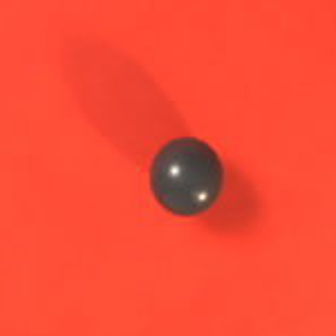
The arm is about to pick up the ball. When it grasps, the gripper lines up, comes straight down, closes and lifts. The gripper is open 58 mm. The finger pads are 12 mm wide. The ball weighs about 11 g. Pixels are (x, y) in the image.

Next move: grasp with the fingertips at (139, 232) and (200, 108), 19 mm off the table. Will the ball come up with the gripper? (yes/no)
yes
